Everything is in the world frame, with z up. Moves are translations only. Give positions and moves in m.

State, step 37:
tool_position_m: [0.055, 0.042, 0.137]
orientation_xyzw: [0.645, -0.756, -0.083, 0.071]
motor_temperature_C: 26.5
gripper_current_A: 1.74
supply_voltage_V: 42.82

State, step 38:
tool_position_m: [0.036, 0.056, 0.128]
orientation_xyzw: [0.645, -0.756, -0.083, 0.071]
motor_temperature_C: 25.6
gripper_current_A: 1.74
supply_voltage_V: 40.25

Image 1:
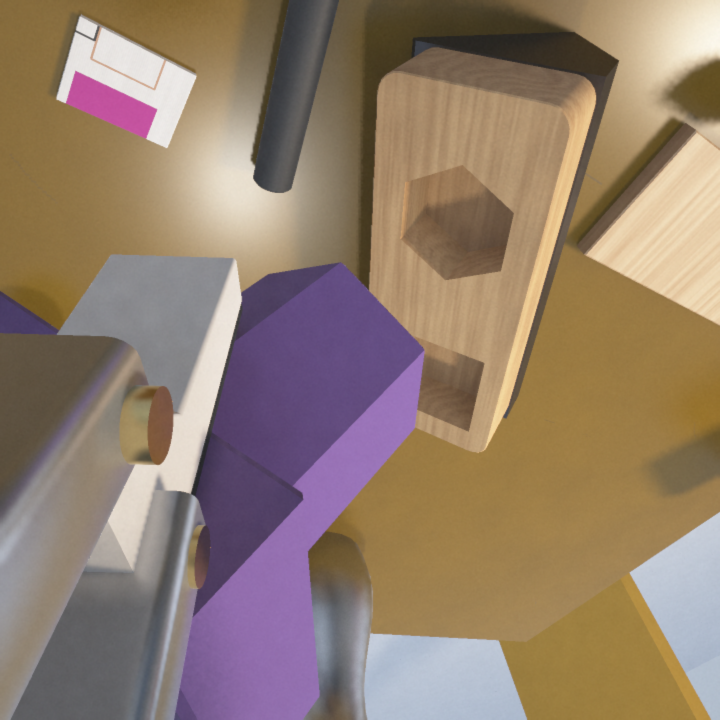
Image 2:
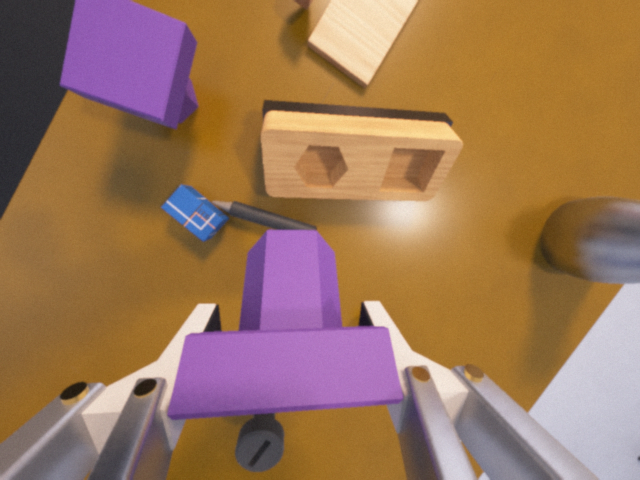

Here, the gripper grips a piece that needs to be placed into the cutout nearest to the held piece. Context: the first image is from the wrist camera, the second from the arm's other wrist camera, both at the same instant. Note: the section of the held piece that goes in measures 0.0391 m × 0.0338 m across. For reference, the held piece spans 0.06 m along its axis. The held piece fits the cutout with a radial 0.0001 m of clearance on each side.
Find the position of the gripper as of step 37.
[0.055, 0.042, 0.137]
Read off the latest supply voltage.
40.25 V
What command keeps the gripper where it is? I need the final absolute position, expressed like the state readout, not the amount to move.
[0.036, 0.056, 0.128]
